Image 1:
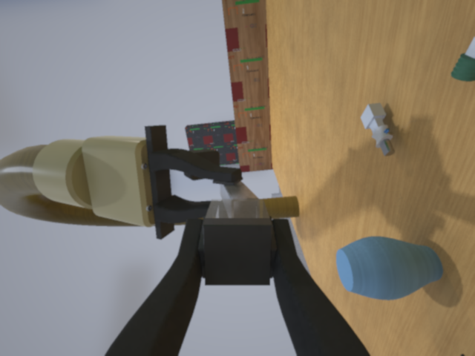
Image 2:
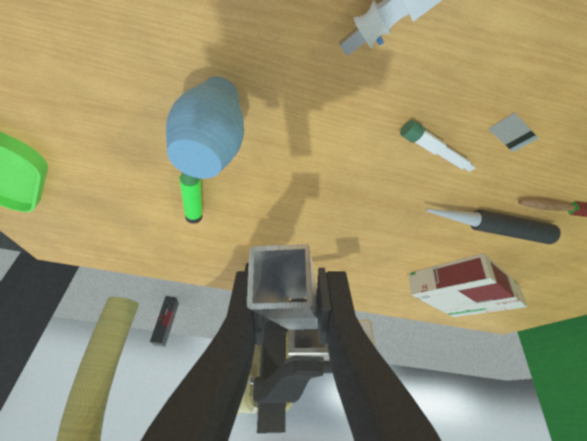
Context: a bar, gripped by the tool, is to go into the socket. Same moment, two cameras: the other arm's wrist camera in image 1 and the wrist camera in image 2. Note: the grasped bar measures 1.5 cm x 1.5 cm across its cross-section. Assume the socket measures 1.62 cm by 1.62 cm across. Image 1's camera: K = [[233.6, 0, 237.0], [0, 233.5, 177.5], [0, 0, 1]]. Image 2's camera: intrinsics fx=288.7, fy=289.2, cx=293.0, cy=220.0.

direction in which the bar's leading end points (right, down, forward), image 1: [0.15, 0.15, -0.98]
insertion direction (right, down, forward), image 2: [0.04, 0.54, 0.84]
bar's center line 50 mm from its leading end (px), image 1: [232, 192]
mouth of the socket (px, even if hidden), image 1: [237, 222]
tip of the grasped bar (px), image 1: [245, 212]
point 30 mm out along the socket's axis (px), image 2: [309, 315]
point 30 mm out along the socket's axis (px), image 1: [237, 200]
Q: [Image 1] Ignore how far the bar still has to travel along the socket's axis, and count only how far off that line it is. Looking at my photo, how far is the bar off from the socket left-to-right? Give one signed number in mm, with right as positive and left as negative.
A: +4.1 mm
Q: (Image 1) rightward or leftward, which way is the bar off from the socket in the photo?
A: rightward
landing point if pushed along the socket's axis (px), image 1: [247, 229]
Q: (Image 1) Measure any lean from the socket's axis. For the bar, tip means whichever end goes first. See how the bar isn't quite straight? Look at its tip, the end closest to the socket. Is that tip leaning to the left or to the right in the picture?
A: Right
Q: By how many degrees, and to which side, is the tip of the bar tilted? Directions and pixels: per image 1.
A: 9° to the right
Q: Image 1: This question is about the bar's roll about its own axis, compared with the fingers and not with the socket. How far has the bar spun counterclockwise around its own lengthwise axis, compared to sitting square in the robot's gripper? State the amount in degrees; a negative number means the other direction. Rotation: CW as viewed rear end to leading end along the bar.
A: 1
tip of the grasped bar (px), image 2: [302, 311]
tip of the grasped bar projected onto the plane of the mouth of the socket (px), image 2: [303, 322]
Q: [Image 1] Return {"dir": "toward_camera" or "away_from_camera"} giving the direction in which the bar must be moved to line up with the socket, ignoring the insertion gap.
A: {"dir": "toward_camera"}
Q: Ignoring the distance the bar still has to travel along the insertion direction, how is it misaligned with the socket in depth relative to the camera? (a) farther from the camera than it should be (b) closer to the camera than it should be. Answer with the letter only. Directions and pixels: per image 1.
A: a
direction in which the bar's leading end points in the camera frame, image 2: [0.11, 0.41, 0.91]
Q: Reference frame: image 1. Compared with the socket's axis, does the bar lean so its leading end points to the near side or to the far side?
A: near side
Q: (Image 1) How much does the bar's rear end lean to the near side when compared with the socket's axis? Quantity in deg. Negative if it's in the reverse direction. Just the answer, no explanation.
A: -3
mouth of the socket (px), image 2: [309, 330]
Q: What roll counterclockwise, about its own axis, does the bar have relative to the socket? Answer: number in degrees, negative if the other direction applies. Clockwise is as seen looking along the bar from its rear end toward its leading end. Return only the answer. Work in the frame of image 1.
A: 0
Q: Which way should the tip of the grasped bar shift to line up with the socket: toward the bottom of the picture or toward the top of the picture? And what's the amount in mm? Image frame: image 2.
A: down, 4.3 mm
